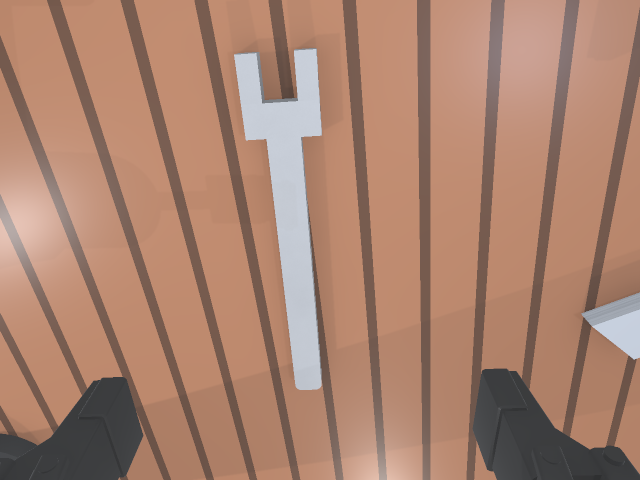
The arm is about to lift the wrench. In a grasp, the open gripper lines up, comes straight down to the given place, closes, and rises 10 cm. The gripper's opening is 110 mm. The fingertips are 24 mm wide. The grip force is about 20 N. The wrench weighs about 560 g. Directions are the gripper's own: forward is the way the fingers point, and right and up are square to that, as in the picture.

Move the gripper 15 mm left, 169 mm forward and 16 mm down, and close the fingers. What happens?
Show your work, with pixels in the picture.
Open fingertips: (212, 232) and (374, 227)
Their height above the table: 4 mm
Way in: clear.
The fingers overlap it by 8 mm from their tips.
Width at the pads: 20 mm
Once gripped, the pads press on it head-on.
Weight: about 560 g
Center of mass: (294, 232), 1 mm horizontally from the middle of where it's gripped
The pads can hold that.
Answer: It's held firmly, and lifts cleanly.

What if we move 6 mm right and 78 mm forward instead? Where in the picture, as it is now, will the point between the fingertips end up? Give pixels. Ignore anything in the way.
(322, 277)

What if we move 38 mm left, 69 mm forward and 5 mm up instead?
(227, 280)

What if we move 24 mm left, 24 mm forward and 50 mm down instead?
(255, 449)

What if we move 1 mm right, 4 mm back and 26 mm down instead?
(311, 469)

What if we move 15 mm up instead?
(302, 369)

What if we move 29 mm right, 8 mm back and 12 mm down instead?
(397, 448)

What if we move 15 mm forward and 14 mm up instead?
(304, 338)
